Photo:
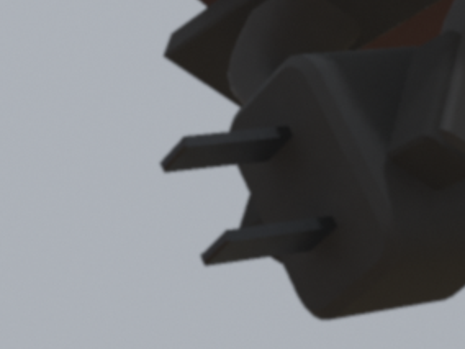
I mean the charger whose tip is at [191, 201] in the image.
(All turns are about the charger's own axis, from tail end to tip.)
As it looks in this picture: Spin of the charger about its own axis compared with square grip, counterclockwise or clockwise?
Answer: Counterclockwise
